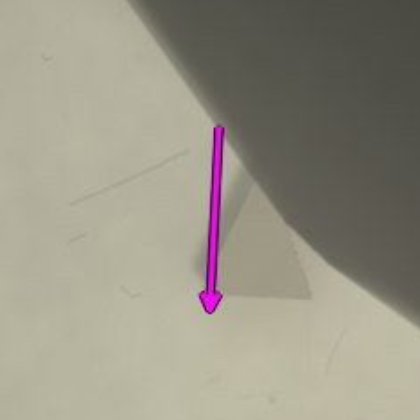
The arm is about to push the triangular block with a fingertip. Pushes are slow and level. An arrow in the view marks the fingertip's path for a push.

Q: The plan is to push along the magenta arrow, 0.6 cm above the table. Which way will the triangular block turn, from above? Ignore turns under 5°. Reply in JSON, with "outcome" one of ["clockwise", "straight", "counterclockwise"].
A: {"outcome": "counterclockwise"}
